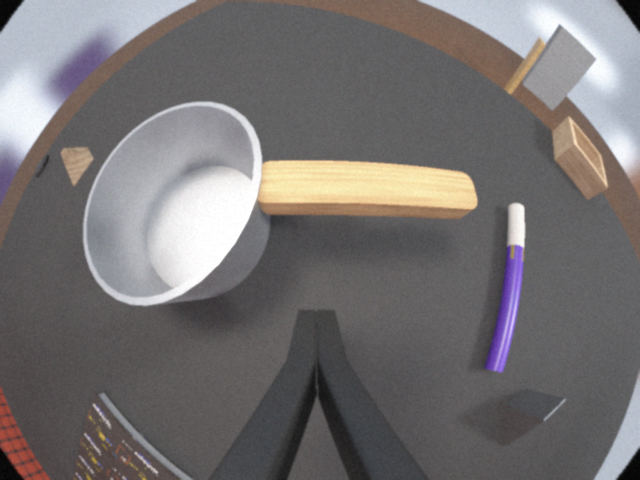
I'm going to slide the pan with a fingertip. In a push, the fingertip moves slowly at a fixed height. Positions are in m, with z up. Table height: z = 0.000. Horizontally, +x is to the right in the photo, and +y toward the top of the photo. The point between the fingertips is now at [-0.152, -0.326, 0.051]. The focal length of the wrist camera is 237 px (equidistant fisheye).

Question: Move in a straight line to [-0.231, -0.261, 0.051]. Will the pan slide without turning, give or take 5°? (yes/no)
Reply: yes
